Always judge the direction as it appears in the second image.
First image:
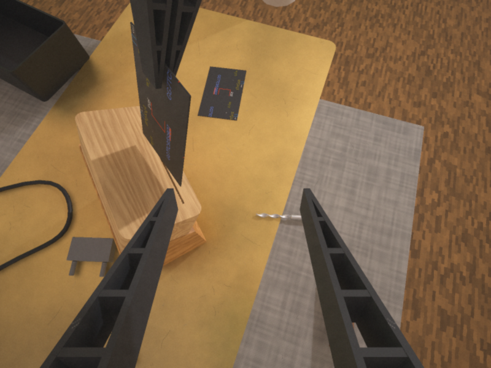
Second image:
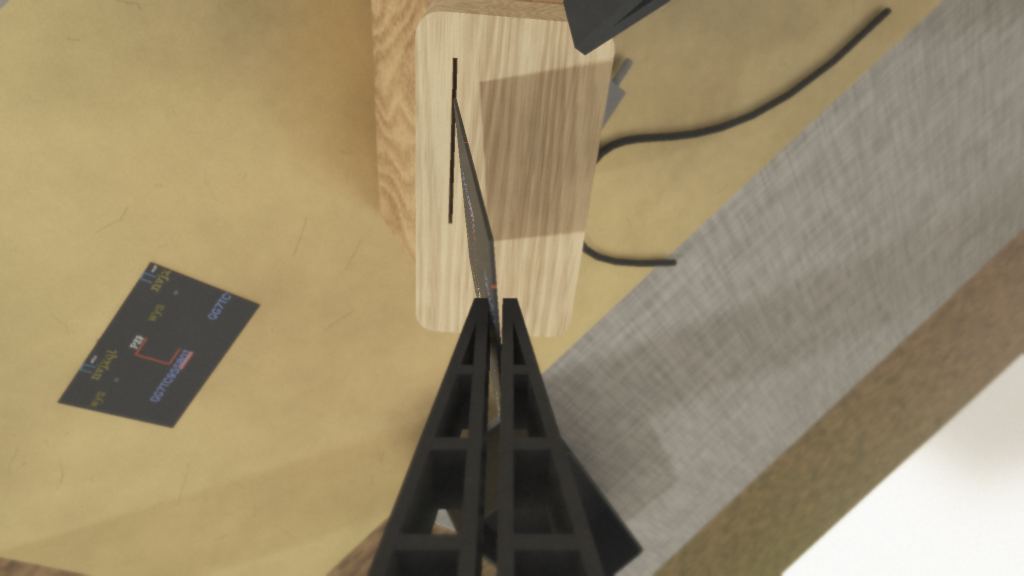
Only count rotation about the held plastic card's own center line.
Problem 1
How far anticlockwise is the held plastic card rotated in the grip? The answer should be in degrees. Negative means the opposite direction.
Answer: +2.7
